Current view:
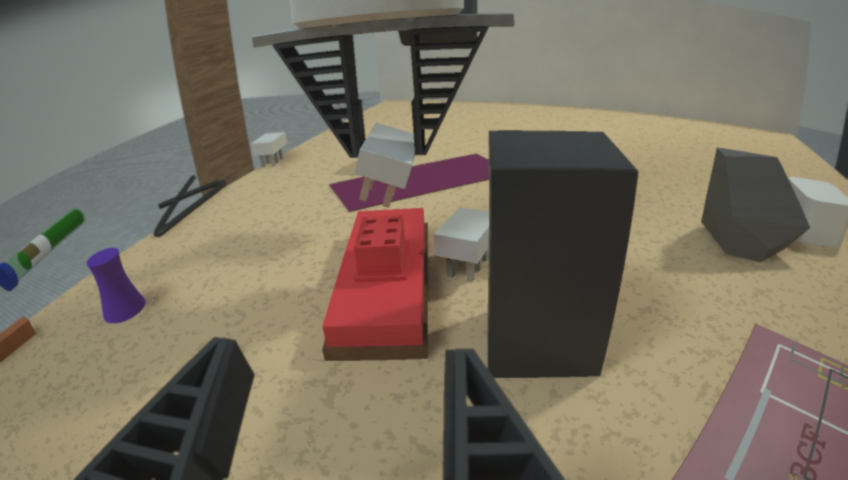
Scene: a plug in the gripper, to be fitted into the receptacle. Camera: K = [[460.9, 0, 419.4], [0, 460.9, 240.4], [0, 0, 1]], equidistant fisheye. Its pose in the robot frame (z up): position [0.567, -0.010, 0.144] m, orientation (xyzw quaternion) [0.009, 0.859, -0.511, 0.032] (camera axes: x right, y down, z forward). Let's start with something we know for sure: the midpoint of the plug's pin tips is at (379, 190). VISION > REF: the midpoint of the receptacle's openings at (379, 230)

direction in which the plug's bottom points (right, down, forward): [-0.27, 0.78, 0.57]
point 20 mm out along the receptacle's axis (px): (375, 194)
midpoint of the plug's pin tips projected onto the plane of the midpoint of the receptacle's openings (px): (382, 218)
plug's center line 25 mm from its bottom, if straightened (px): (374, 145)
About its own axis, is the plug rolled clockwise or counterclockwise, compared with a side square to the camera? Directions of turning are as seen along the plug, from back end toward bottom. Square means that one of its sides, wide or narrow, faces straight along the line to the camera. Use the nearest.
clockwise
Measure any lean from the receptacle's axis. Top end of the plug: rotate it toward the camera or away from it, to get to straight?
Away
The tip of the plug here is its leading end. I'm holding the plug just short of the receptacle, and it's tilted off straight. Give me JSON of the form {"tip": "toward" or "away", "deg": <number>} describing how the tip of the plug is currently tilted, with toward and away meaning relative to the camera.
{"tip": "away", "deg": 10}
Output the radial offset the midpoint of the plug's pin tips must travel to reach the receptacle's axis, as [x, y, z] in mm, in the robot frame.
[0.2, 13.7, 0.0]
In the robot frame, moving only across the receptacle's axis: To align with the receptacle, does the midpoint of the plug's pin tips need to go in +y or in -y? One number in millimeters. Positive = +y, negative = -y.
13.7
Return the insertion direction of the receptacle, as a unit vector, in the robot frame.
[0.00, 0.00, -1.00]
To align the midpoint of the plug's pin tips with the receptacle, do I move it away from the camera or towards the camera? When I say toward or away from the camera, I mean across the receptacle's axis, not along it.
towards
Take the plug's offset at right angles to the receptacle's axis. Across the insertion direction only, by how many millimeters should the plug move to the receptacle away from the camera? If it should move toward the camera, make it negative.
-13.6 mm
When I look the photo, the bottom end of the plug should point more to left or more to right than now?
right
